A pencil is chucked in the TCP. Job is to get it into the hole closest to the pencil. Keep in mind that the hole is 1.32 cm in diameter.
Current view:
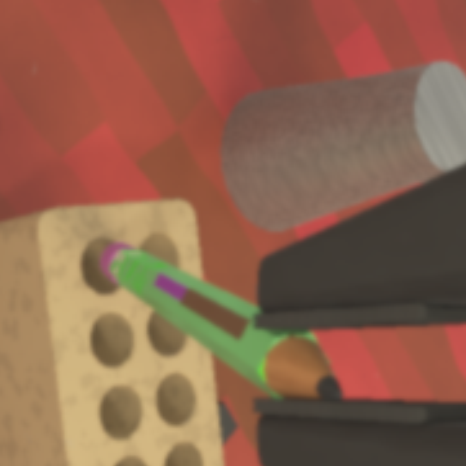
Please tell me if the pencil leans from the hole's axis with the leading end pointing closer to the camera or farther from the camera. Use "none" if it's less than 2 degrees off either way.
Farther

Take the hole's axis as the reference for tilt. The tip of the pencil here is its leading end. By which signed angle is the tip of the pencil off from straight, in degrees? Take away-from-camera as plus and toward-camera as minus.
+29°

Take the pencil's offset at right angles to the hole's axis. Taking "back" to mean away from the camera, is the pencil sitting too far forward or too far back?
too far back

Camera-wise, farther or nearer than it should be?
Farther

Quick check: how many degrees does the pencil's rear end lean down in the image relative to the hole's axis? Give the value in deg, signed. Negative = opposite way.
+9

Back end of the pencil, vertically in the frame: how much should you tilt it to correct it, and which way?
9°, up
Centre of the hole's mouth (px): [104, 266]
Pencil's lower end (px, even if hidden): [118, 260]
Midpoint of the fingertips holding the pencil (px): [280, 363]
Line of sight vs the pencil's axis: 13 degrees
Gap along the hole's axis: 3.1 mm
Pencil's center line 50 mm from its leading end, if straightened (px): [286, 234]
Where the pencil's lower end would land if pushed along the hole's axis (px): [110, 262]
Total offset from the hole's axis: 1.9 mm
